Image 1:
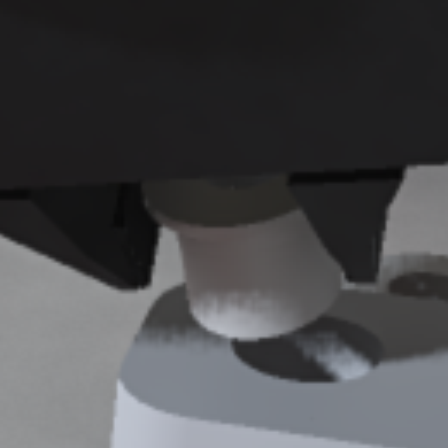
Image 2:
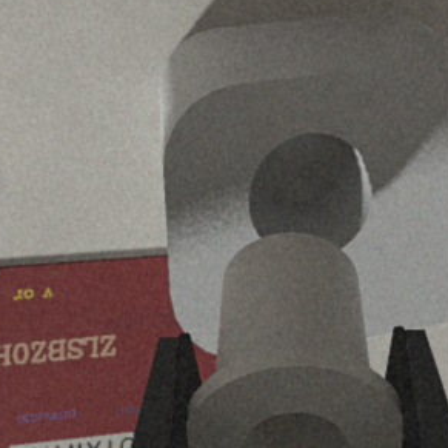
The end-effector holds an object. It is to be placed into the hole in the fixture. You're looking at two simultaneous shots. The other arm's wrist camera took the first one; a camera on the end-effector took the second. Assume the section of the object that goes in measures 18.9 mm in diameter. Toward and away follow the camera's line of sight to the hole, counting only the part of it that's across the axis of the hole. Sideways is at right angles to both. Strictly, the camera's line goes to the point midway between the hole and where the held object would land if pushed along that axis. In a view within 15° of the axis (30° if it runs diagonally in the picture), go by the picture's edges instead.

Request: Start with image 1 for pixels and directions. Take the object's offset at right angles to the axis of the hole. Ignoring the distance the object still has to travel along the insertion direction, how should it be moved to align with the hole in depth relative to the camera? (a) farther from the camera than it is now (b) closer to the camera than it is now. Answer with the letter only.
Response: a
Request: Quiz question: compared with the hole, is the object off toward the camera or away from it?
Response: Toward it
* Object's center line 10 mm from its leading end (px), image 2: (292, 356)
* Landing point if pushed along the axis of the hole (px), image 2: (276, 244)
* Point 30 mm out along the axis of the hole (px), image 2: (369, 319)
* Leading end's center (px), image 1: (264, 287)
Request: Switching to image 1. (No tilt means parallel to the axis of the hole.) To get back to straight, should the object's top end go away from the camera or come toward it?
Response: Away
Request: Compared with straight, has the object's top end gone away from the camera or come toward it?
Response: Toward
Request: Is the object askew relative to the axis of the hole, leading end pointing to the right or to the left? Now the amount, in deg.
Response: 11.8 degrees right
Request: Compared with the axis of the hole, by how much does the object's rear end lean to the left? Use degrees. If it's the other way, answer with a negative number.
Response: 11.8
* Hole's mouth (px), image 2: (311, 196)
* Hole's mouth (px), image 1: (307, 347)
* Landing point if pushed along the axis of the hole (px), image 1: (253, 363)
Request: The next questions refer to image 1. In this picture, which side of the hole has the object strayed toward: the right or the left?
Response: It has strayed toward the left.
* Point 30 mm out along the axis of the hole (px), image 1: (345, 127)
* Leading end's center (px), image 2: (290, 286)
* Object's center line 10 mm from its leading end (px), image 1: (256, 226)
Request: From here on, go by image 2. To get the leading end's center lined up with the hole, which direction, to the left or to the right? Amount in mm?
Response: 7.5 mm right
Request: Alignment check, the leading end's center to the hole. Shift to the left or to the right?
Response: Right
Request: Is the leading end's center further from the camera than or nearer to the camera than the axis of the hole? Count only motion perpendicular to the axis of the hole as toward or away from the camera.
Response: Further
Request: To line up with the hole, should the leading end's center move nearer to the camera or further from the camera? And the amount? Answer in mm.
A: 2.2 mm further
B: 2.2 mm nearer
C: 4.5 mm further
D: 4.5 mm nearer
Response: D
